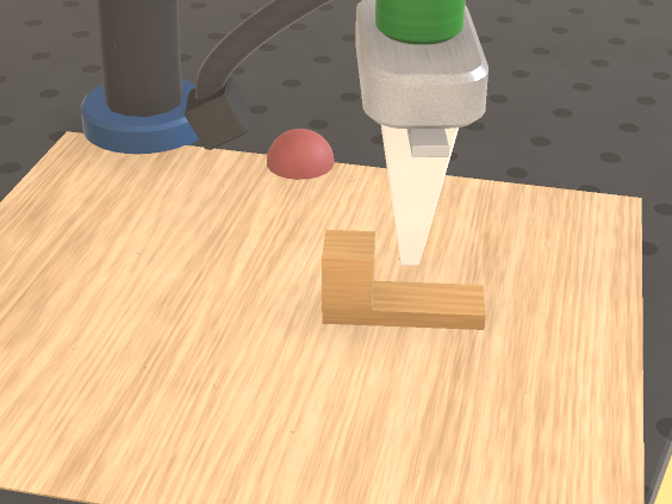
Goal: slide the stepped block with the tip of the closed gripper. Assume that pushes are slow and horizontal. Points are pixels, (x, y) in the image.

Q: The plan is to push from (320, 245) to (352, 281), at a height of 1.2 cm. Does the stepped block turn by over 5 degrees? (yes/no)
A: yes
